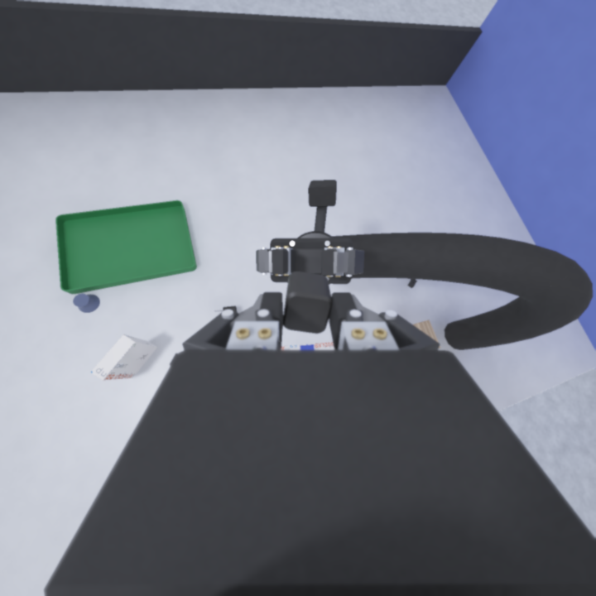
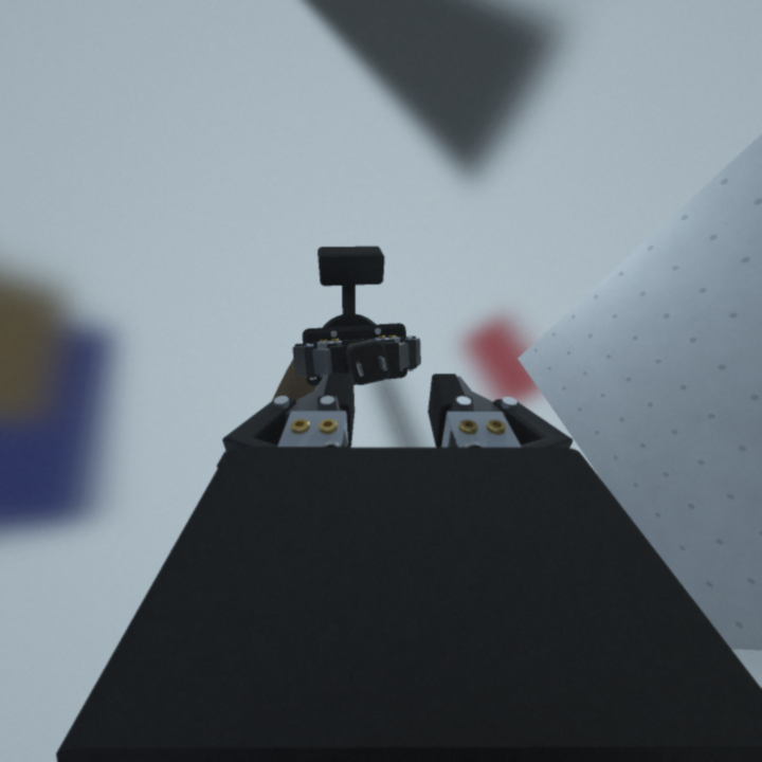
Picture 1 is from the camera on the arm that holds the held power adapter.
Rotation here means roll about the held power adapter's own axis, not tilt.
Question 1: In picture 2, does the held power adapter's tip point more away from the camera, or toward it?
toward

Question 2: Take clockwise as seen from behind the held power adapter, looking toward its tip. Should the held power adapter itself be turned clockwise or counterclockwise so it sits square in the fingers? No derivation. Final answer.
counterclockwise

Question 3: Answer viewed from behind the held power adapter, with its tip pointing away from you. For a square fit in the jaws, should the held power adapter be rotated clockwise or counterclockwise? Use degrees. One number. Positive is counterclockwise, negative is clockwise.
8
